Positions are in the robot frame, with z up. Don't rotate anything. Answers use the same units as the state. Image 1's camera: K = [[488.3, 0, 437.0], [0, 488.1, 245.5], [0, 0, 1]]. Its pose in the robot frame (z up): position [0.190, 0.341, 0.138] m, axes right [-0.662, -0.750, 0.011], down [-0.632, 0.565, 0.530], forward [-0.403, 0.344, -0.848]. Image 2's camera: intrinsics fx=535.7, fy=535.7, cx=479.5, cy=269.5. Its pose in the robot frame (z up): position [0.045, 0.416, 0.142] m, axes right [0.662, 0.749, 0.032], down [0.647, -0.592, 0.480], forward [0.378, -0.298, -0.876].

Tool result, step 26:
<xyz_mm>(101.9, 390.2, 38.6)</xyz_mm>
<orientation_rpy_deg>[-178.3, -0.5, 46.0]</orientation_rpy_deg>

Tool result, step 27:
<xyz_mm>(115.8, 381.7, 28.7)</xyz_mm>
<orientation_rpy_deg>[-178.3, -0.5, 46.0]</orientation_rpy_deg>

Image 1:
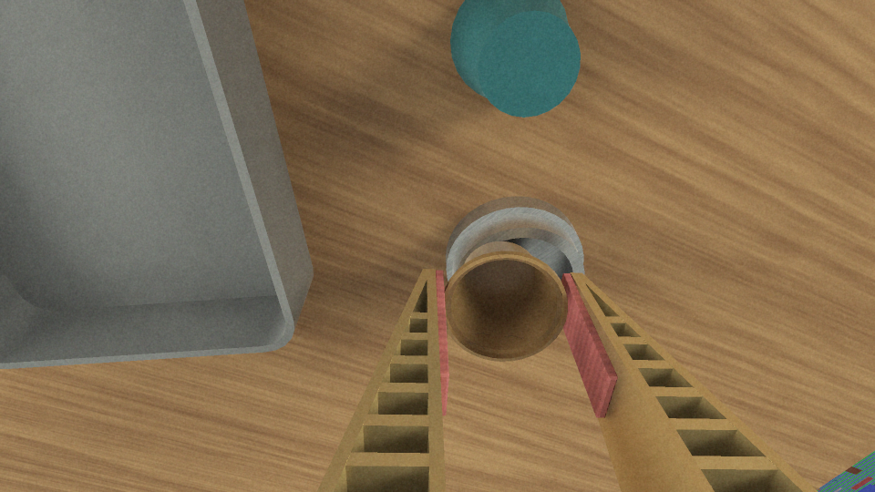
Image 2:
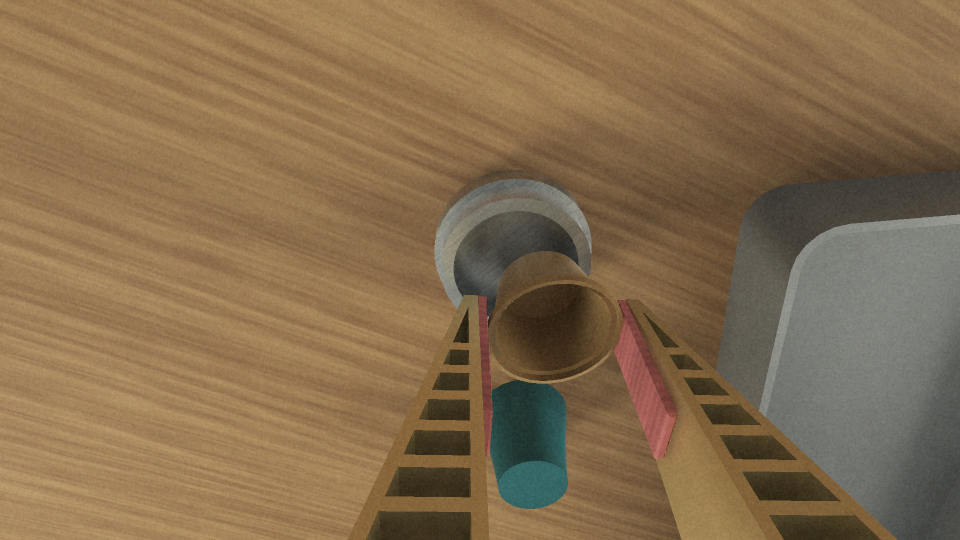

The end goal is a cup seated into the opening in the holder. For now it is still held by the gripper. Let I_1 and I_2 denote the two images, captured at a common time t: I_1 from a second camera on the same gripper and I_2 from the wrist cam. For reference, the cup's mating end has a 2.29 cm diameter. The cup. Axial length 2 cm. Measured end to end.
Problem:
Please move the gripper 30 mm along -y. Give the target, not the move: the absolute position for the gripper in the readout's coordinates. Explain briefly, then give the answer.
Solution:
Now at (115.8, 381.7, 28.7)
Move by (0.0, -30.0, 0.0)
x: 115.8 + 0.0 = 115.8
y: 381.7 - 30.0 = 351.7
z: 28.7 + 0.0 = 28.7
Answer: (115.8, 351.7, 28.7)
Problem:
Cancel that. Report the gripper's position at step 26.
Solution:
(101.9, 390.2, 38.6)
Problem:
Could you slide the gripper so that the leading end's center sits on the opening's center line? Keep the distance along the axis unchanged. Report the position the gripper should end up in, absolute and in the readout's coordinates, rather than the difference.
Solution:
(108.2, 379.8, 28.7)
